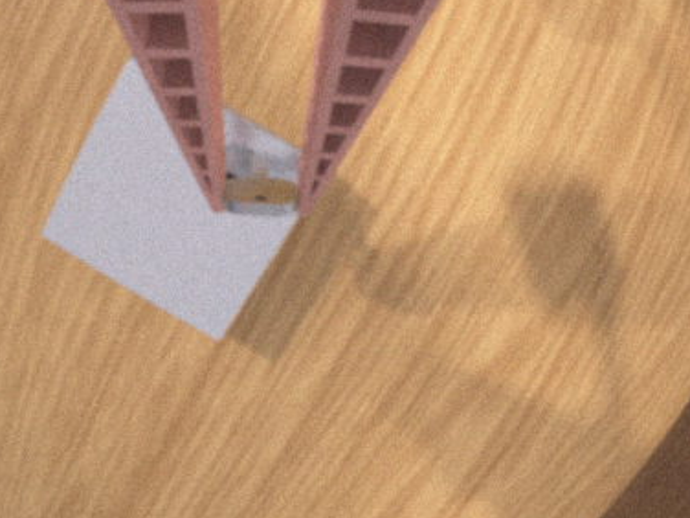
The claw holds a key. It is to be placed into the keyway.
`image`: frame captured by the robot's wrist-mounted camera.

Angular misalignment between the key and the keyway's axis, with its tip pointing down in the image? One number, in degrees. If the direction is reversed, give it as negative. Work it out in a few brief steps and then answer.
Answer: Tip at (262, 154)
50 mm back along its center line: (260, 201)
If it were straight, that would be at (257, 169)
The difference has a component of 32.3 px down in the image
At about 3.25 px/mm, that's 32.3 / 3.25 = 9.9 mm
Its tail end leans asin(9.9 / 50) = 11° that way, so its tip points up in the image
Answer: -11
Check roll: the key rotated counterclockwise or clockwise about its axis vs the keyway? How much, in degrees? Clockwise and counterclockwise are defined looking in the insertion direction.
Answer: 28° counterclockwise
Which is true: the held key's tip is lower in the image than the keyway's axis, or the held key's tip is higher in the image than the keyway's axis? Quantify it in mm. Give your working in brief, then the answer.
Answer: Tip at (262, 154), keyway at (234, 179)
Gap along the axis ≈ 0.5 mm
Pushed straight in, it lands at (262, 154)
Its miss has a component of 24.8 px up in the image
Scale that way ≈ 2.5 px/mm
Offset = 24.8 / 2.5 = 9.9 mm
Answer: 9.9 mm higher
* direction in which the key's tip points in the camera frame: [0.03, -0.40, 0.92]
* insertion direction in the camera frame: [0.04, -0.21, 0.98]
